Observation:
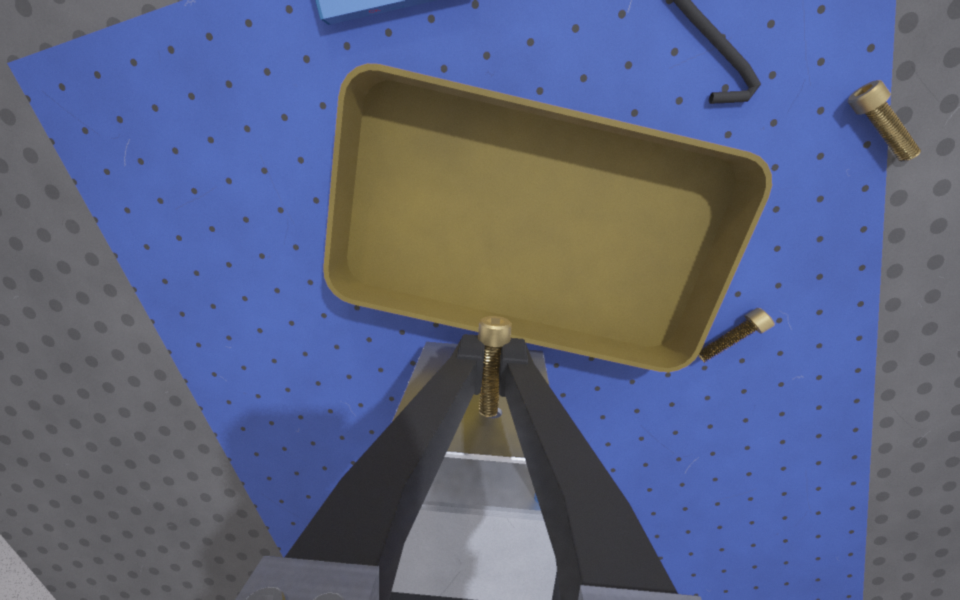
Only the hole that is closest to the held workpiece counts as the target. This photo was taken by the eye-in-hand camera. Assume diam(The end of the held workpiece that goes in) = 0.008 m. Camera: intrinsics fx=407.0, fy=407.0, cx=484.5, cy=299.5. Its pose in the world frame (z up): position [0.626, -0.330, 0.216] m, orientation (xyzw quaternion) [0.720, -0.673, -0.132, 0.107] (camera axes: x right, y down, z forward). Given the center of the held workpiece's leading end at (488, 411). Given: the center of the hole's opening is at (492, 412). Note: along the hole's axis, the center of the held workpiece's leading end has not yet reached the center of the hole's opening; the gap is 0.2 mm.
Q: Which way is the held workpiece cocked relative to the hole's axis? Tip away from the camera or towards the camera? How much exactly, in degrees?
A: Towards, 1 deg
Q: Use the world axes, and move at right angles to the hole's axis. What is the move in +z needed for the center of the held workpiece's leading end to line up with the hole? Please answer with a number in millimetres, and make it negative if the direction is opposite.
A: -0.4
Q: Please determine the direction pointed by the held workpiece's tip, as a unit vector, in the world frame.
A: [-1.00, 0.00, 0.02]
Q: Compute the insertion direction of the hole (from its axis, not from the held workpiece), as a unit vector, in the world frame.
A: [-1.00, 0.00, 0.00]
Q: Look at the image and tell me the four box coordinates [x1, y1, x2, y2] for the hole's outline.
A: [482, 406, 502, 418]
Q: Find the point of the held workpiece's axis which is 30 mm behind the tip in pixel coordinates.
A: (493, 344)
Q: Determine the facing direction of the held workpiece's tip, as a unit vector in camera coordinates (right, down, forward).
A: [-0.07, 0.95, 0.31]
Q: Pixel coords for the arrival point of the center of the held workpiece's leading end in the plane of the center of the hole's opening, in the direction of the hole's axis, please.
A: (488, 412)
